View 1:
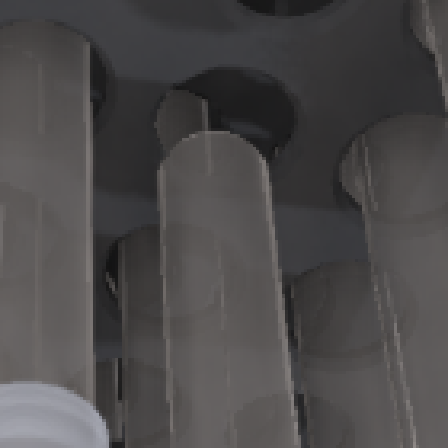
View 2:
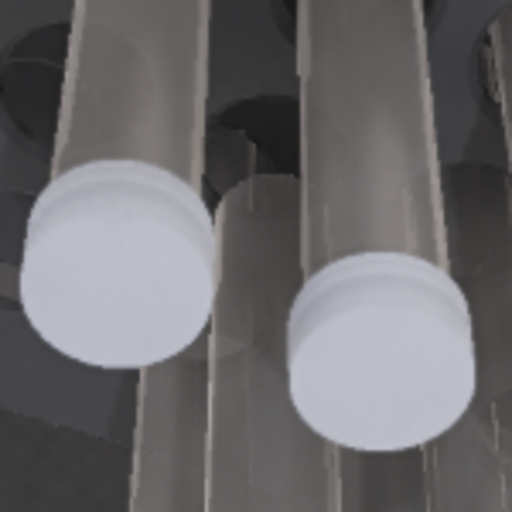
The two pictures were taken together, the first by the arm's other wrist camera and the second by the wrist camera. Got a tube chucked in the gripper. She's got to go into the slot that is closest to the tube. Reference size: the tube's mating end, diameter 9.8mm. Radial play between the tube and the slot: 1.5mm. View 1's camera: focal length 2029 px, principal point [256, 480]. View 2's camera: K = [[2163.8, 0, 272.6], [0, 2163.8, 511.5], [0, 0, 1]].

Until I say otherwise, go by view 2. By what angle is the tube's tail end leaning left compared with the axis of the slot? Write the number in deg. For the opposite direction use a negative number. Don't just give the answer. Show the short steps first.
Leading end at [273, 217]
30 mm back along its center line: [273, 448]
If it were straight, that would be at [273, 448]
The difference has a component of 0.0 px left
At about 13.58 px/mm, that's 0.0 / 13.58 = 0.0 mm
Its tail end leans asin(0.0 / 30) = 0° that way
Final answer: 0

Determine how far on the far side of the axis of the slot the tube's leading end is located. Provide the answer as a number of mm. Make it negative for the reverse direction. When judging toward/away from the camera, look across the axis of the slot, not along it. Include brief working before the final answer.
View 2: leading end at [273, 217], slot at [273, 165]
View 1: leading end at [212, 172], slot at [227, 133]
Let g be the gap along the axis, d the offset away from view 2's camera, and s the offset to the right in view 2
s ≈ 0.0 mm
In view 2 it looks 4.3 mm out along the axis: 0.54 g + 0.84 d = 4.3
In view 1 it looks -1.6 mm across the axis (right is positive): -1.0 d + 0.01 s = -1.6
Solving: g = 5.5 mm, d = 1.6 mm
Final answer: 1.6

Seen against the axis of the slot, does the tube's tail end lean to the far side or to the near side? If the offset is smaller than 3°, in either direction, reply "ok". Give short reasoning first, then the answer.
Leading end at [273, 217]
30 mm back along its center line: [273, 448]
If it were straight, that would be at [273, 448]
The difference has a component of 0.0 px to the near side
At about 10.37 px/mm, that's 0.0 / 10.37 = 0.0 mm
Its tail end leans asin(0.0 / 30) = 0° that way
Final answer: ok

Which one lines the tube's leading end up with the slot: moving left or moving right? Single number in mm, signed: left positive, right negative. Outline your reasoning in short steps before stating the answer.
Leading end at [273, 217], slot at [273, 165]
Gap along the axis ≈ 5.5 mm
Pushed straight in, it lands at [273, 181]
Its miss has a component of 0.4 px left
Scale that way ≈ 11.68 px/mm
Offset = 0.4 / 11.68 = 0.0 mm
Final answer: 0.0

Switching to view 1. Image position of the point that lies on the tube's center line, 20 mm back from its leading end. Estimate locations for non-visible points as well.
[224, 320]

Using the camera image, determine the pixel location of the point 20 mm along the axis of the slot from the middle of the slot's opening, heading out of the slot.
[240, 275]

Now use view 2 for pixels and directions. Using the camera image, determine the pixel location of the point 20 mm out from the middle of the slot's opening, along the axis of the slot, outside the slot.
[273, 305]

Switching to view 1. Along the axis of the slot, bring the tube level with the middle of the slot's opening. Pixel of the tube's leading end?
[209, 135]

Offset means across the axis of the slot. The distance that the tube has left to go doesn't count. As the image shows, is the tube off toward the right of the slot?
No

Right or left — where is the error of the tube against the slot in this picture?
Left
